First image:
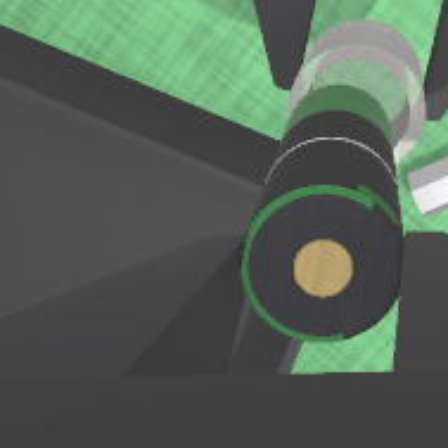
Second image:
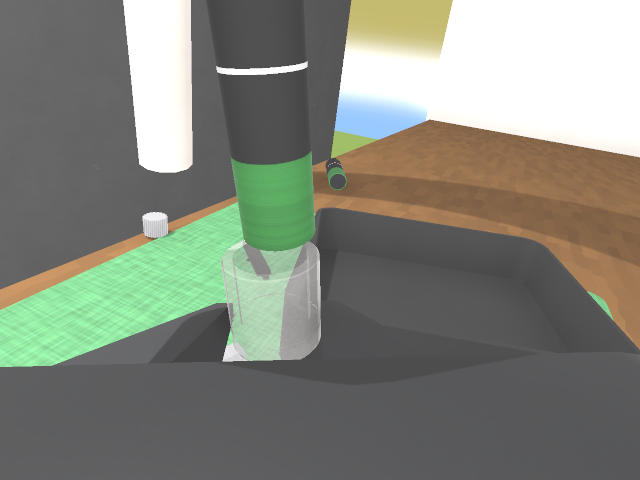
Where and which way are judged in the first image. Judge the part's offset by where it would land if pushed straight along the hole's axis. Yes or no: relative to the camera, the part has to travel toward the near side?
Yes

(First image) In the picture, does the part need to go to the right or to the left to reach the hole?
It needs to go to the right.

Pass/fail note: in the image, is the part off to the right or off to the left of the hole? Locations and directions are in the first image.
Off to the left

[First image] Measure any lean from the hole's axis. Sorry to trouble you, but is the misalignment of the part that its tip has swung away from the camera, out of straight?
Yes
